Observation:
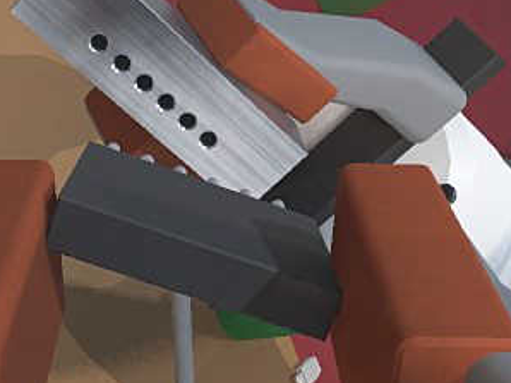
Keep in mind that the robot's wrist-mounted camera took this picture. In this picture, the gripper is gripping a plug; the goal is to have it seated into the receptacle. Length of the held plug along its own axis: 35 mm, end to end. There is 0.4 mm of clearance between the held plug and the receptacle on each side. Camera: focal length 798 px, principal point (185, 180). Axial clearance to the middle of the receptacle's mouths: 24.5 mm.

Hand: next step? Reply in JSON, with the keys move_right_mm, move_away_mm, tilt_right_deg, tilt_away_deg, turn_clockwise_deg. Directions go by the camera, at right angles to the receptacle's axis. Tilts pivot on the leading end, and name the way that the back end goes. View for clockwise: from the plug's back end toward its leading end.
{"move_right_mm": -6.1, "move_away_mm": -4.5, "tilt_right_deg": 2, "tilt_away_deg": 10, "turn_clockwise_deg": 24}

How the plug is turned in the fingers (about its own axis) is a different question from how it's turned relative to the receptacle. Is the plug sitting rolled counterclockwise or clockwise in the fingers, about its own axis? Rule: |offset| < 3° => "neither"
clockwise

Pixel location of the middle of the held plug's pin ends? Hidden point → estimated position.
(195, 178)

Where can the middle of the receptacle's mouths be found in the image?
(155, 93)

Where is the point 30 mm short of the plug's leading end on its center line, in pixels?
(195, 253)

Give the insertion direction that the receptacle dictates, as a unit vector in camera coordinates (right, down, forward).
[-0.02, -0.43, 0.90]

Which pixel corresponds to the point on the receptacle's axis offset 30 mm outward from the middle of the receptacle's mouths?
(152, 166)

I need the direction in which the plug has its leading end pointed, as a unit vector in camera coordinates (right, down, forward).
[0.02, -0.28, 0.96]

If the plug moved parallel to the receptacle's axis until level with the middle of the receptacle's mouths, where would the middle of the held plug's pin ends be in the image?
(191, 117)
